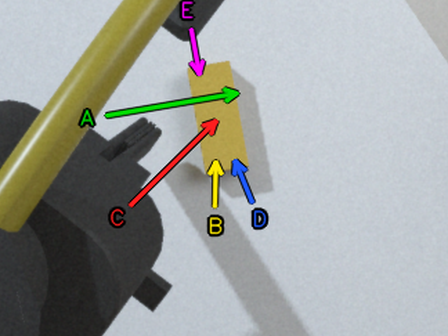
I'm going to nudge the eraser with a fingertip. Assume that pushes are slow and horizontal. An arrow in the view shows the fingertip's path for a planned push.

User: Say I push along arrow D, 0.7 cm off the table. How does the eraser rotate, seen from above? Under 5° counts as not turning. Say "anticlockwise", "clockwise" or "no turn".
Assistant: no turn
